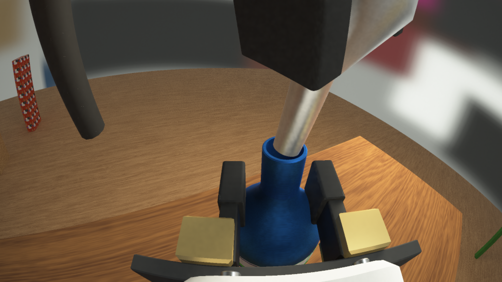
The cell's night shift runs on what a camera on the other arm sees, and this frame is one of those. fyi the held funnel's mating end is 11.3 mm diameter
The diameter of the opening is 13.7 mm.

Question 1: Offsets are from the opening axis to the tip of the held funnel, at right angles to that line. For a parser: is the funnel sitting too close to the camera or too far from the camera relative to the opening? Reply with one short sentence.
It is too close to the camera.
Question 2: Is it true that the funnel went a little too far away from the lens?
No
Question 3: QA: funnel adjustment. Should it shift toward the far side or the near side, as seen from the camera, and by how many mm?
Far side, 5.0 mm
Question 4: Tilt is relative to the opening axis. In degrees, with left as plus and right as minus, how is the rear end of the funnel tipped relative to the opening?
-12°
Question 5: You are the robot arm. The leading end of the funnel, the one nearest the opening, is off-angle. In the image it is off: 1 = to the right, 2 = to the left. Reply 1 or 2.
2
